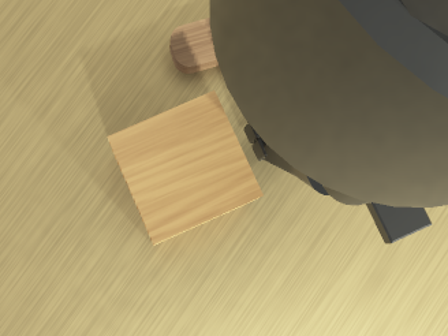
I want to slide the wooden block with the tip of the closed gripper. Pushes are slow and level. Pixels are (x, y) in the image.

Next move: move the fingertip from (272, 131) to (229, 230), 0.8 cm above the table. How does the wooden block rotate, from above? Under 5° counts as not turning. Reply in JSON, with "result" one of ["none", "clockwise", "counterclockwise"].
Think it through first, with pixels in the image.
In the image, it goes mostly down.
The center of mass is at (182, 172). Projected to the push's height, it's at (180, 176).
The push's line passes right of the center of mass.
Pushing down, right of the center of mass, turns it clockwise.
Answer: {"result": "clockwise"}
